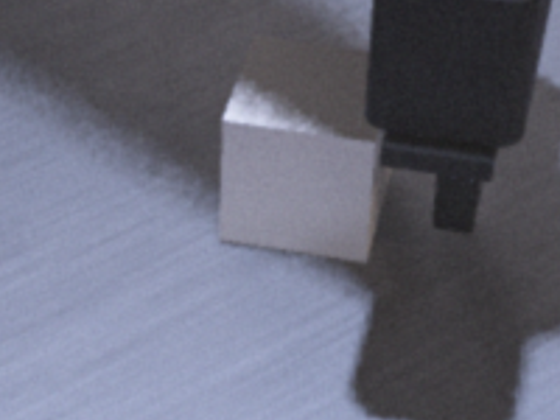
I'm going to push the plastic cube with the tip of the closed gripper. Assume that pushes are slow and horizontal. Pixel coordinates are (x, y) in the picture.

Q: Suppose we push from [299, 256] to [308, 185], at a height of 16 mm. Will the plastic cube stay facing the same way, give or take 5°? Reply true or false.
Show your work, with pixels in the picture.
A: In the picture, it goes mostly up.
The center of mass is at [309, 147]. Projected to the push's height, it's at [309, 155].
The push's line passes through the center of mass.
Pushing up, through the center of mass, slides it with almost no turn.
Answer: true
